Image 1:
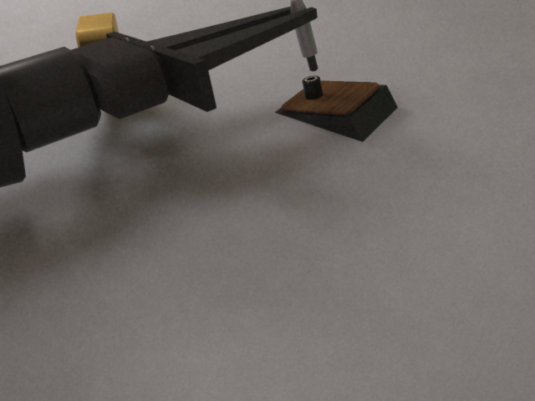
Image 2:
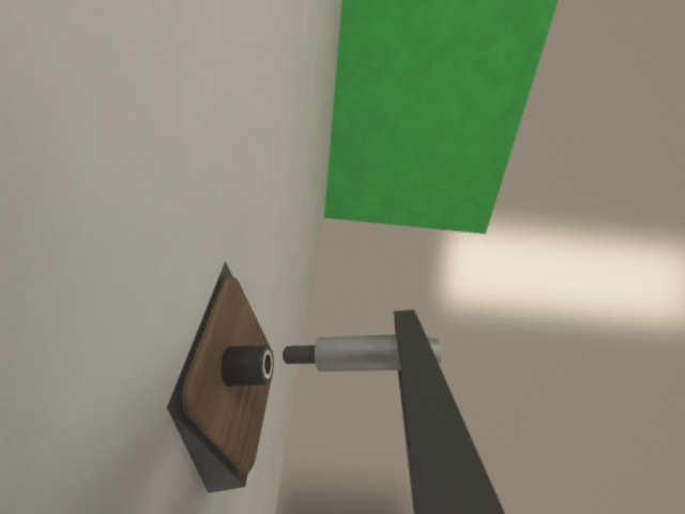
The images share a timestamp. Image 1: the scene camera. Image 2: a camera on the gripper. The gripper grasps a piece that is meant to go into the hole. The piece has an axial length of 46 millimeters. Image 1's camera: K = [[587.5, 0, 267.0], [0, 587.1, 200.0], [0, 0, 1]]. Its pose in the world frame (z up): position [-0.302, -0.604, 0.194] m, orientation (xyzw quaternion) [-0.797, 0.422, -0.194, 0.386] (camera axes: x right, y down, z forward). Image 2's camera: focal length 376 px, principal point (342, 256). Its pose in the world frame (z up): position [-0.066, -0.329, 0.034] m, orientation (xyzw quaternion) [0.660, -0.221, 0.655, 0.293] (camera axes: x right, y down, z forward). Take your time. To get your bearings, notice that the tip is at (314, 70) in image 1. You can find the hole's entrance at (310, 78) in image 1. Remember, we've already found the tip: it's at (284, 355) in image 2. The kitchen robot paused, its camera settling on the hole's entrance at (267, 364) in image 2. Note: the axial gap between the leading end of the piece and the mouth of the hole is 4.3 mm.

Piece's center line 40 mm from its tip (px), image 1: (298, 9)
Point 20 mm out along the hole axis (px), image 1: (305, 48)
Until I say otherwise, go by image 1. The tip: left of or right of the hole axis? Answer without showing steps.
Right
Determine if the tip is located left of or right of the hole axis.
Right
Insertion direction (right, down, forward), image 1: [0.22, 0.84, 0.50]
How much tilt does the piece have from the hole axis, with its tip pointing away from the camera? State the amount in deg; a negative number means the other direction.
+1.1
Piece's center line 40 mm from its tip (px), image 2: (417, 351)
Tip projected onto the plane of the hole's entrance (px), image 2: (271, 355)
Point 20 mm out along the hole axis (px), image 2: (333, 361)
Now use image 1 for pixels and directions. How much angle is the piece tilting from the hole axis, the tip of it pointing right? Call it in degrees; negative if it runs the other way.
+4.1
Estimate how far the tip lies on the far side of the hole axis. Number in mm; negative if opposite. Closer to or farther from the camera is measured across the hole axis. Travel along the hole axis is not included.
+2.3
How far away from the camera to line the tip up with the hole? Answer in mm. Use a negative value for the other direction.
-2.3
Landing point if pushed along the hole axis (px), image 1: (315, 76)
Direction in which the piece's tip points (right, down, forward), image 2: [-0.98, 0.08, 0.21]
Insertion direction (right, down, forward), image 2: [-0.99, 0.08, 0.13]
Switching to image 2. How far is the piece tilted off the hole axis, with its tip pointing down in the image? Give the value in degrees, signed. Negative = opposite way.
-1.3
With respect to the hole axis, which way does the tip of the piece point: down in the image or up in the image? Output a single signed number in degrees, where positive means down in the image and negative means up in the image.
-1.3
